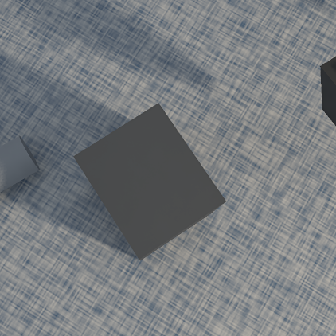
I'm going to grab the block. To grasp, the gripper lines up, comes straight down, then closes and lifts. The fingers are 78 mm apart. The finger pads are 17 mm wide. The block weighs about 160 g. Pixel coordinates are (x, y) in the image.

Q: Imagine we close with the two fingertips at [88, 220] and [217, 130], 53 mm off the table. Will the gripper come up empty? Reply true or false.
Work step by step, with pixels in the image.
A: Way in: clear.
The fingers overlap it by 10 mm from their tips.
Width at the pads: 48 mm
Once gripped, the pads press on it head-on.
Weight: about 160 g
Center of mass: [148, 188], 2 mm horizontally from the middle of where it's gripped
The pads can hold that.
Answer: false
